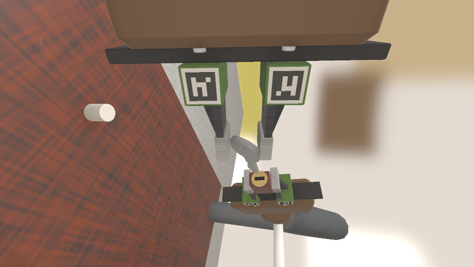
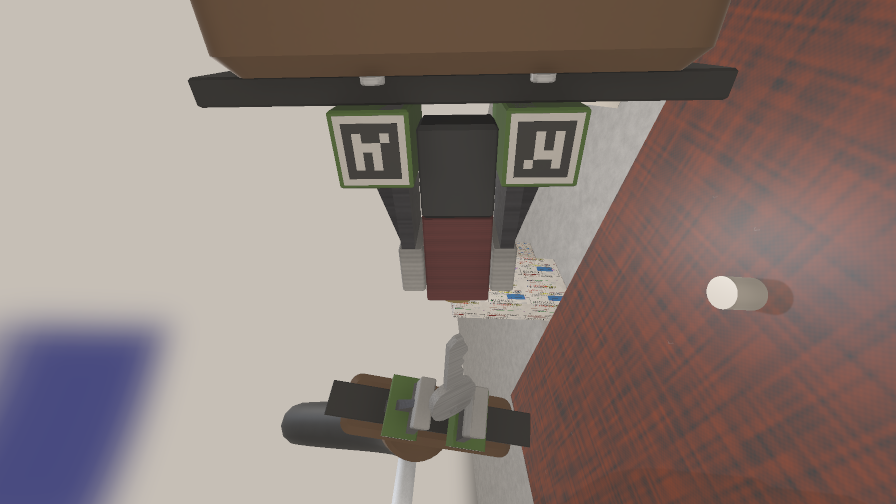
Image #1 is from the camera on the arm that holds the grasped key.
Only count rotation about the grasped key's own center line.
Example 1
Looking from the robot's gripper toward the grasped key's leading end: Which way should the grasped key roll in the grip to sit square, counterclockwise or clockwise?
Counterclockwise
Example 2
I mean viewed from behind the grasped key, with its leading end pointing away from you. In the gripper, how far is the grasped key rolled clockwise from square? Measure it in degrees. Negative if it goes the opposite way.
32
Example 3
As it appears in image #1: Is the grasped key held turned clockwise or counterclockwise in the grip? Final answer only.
Clockwise
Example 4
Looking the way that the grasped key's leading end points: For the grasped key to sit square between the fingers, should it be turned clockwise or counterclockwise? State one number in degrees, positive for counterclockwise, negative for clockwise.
32
